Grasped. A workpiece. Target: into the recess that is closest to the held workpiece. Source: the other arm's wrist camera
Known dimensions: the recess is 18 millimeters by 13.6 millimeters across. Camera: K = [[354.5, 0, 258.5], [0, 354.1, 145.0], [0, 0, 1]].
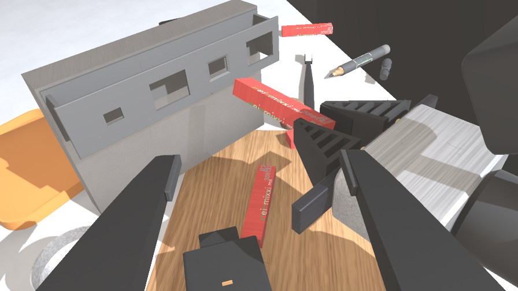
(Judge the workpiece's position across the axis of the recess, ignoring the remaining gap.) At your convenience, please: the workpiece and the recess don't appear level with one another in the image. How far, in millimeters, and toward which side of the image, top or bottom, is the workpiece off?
Toward the bottom, 4 mm
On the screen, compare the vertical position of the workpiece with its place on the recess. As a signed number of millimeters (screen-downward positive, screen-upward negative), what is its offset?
+4 mm
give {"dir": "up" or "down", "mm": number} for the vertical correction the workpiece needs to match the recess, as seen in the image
{"dir": "up", "mm": 4}
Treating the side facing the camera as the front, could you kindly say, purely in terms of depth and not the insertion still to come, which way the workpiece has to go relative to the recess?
Toward the front
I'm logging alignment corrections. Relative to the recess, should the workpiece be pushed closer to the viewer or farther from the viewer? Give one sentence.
It should be pushed closer to the viewer.
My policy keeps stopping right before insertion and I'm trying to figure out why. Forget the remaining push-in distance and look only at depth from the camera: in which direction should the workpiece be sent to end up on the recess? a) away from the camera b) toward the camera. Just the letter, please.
b
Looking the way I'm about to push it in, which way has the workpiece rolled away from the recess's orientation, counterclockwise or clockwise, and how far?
Clockwise, 20.1°.
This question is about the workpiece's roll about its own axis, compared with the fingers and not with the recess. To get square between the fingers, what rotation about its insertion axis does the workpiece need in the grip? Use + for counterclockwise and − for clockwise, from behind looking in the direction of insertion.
20.1°
